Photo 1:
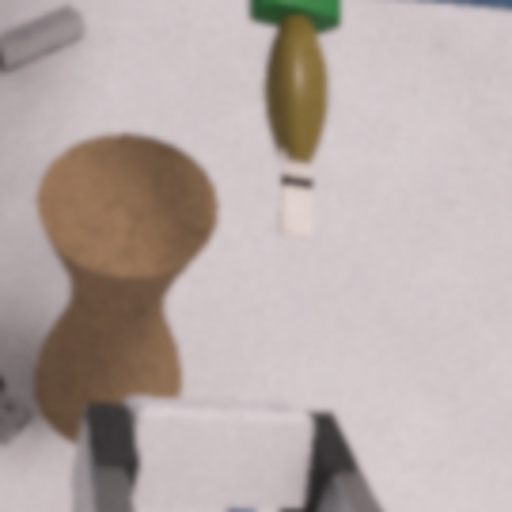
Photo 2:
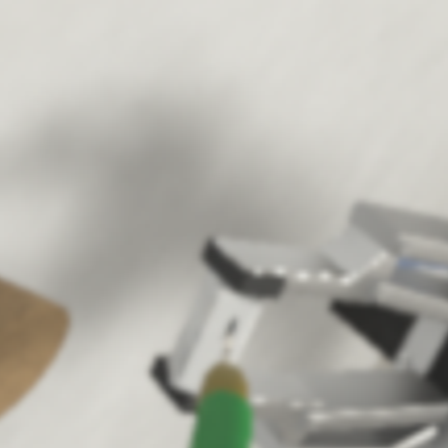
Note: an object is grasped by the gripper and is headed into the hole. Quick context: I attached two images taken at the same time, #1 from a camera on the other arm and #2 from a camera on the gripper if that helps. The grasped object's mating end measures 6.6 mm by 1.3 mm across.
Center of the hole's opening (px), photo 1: [252, 407]
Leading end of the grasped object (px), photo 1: [295, 235]
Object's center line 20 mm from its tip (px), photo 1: [296, 126]
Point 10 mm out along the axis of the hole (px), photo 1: [258, 348]
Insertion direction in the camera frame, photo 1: [-0.08, 1.00, 0.03]
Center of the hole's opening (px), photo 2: [229, 330]
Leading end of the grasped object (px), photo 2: [226, 346]
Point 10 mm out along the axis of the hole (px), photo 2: [234, 348]
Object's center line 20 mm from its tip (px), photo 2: [223, 385]
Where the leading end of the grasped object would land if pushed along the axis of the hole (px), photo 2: [214, 292]
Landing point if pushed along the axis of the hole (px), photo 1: [280, 401]
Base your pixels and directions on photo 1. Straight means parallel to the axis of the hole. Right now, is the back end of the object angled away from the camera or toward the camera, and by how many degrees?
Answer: Away from the camera, 8.0 degrees
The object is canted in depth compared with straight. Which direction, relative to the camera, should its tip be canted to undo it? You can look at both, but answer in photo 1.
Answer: Away from the camera
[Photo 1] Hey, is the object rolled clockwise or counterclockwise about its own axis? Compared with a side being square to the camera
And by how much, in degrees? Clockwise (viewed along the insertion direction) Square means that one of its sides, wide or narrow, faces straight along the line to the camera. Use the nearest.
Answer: Hard to tell from this view: somewhere between 3.0° counterclockwise and 51.0° counterclockwise. A closer look or another angle would help.
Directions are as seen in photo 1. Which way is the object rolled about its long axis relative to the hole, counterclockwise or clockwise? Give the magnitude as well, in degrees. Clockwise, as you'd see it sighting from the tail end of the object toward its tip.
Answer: Hard to tell from this view: probably between 6.0° clockwise and 35.0° counterclockwise. A closer look or another angle would help.
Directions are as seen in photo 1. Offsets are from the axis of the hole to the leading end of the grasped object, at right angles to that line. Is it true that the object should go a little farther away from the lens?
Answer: No
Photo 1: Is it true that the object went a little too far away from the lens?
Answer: Yes
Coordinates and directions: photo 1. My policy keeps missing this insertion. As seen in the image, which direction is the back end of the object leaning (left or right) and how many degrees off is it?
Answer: Left, 3.1 degrees
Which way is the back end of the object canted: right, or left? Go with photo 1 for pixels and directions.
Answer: It's canted left.
